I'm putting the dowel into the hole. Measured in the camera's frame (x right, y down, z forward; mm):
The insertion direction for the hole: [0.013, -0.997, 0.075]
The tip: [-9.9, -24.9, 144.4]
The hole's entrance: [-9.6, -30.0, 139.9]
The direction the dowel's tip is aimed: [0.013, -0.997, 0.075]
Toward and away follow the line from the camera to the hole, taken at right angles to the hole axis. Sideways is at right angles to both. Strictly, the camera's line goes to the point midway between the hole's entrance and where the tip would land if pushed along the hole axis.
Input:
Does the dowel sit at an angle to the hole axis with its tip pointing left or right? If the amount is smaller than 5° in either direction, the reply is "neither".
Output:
neither
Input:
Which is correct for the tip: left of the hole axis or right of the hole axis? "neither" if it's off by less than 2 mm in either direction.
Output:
neither
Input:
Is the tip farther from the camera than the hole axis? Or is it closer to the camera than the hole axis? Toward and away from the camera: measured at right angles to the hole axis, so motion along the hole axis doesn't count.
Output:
Farther
